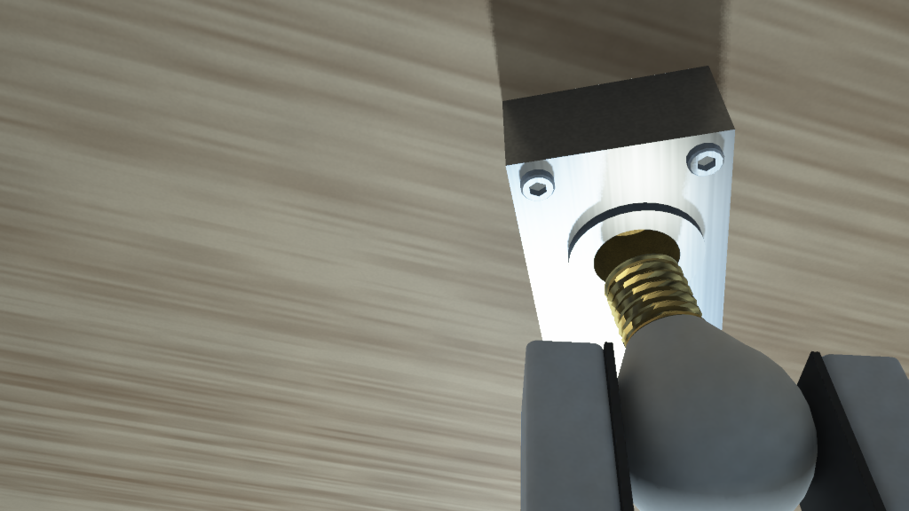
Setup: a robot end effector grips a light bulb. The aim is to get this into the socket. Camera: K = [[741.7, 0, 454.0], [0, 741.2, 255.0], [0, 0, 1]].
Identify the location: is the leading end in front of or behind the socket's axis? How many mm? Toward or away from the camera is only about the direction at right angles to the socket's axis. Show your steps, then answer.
Leading end at x=641, y=278, socket at x=636, y=260
Gap along the axis ≈ 4.8 mm
Pushed straight in, it lands at x=637, y=262
Its miss has a component of 2.5 px away from the viewer
Scale that way ≈ 3.11 px/mm
Offset = 2.5 / 3.11 = 0.8 mm
=> behind, 0.8 mm

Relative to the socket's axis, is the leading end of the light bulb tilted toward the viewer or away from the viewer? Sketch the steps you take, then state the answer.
If it were straight, the light bulb would be seen about 49° from end-on
It's seen about 52° from end-on
Its tail end leans 52 - 49 = 3° away from the viewer, so its leading end points toward the viewer
=> toward

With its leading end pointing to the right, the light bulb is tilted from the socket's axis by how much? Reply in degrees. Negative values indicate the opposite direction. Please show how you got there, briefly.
Leading end at x=641, y=278
50 mm back along its center line: x=732, y=499
If it were straight, that would be at x=689, y=501
The difference has a component of 43.0 px to the right
At about 6.24 px/mm, that's 43.0 / 6.24 = 6.9 mm
Its tail end leans asin(6.9 / 50) = 8° that way, so its leading end points to the left
=> -8
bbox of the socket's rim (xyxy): [593, 229, 679, 288]
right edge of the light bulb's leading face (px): x=676, y=267
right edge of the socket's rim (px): x=680, y=251
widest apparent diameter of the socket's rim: 88 px
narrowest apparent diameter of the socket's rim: 58 px
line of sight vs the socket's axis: 48 degrees
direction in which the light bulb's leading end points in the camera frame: [-0.13, -0.72, 0.68]
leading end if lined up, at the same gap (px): x=639, y=276
